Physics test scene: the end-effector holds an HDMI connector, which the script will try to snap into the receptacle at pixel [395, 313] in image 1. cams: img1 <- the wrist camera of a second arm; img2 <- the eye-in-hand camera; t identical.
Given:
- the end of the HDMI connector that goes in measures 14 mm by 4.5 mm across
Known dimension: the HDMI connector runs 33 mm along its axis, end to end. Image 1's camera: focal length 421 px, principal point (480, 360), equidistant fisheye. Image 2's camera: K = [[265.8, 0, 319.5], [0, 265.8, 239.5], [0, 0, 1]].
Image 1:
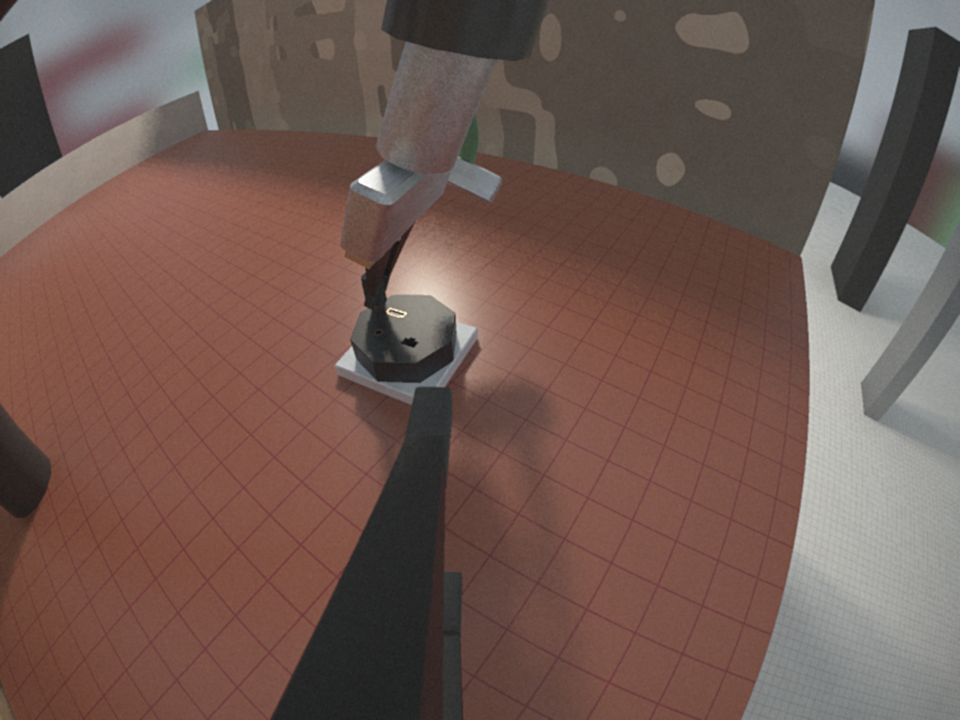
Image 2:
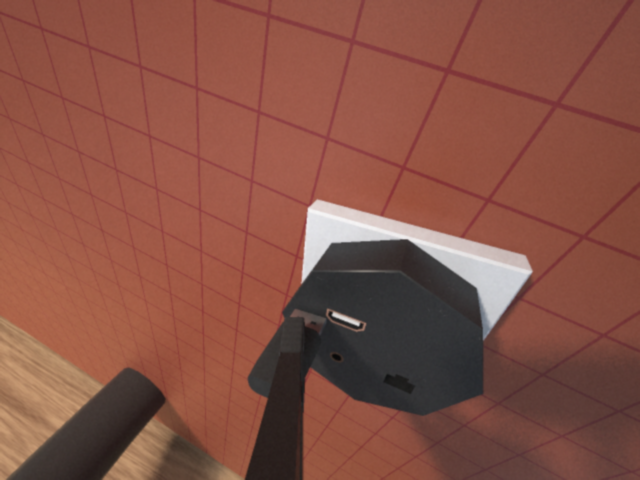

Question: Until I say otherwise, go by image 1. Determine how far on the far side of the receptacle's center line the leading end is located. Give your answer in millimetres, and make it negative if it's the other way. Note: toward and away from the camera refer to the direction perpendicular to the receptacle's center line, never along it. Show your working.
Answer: Image 1: leading end at (378, 310), receptacle at (395, 313)
Image 2: leading end at (310, 316), receptacle at (345, 321)
Let g be the gap along the axis, d the offset away from image 1's camera, and s the offset to the right in image 1
s ≈ -13.3 mm
In image 1 it looks 4.6 mm out along the axis: 0.78 g + 0.62 d + 0.02 s = 4.6
In image 2 it looks 4.4 mm out along the axis: 0.76 g - 0.44 d - 0.48 s = 4.4
Solving: g = 1.1 mm, d = 6.4 mm
Final answer: 6.4
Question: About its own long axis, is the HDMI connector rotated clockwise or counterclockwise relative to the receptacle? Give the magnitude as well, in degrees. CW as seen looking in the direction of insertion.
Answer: counterclockwise, 6 degrees
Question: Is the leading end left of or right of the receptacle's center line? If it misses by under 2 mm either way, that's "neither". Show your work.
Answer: Leading end at (378, 310), receptacle at (395, 313)
Gap along the axis ≈ 1.1 mm
Pushed straight in, it lands at (378, 311)
Its miss has a component of 16.7 px left
Scale that way ≈ 1.26 px/mm
Offset = 16.7 / 1.26 = 13.3 mm
Final answer: left
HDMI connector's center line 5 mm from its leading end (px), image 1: (377, 305)
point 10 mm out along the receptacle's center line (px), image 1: (394, 303)
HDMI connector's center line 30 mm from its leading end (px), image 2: (273, 382)
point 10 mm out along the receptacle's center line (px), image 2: (336, 340)
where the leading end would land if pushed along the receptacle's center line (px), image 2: (311, 315)
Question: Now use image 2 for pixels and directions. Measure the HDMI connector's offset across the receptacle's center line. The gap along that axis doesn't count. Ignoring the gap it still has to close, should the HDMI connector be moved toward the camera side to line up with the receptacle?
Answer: Yes
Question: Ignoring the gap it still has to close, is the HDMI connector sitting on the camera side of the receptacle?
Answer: No
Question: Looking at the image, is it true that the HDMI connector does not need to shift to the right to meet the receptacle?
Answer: No
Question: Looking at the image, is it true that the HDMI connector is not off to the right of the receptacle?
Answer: Yes
